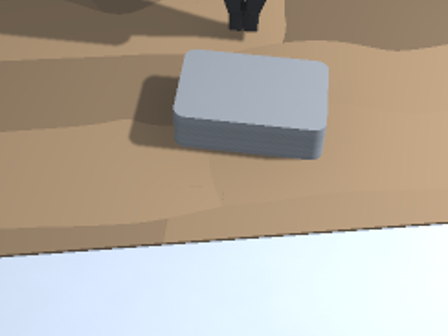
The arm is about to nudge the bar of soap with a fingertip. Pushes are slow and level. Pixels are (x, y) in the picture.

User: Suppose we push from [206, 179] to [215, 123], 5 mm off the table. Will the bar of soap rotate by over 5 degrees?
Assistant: Yes.
